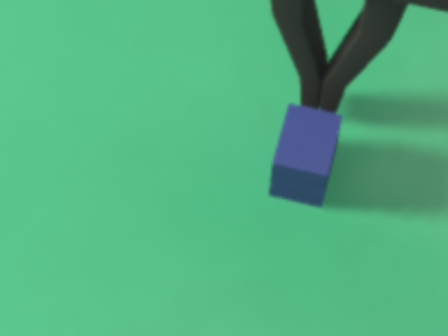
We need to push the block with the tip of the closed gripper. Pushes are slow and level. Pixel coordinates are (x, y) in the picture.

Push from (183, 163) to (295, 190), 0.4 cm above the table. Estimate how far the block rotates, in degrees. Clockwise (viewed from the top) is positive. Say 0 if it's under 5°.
-49
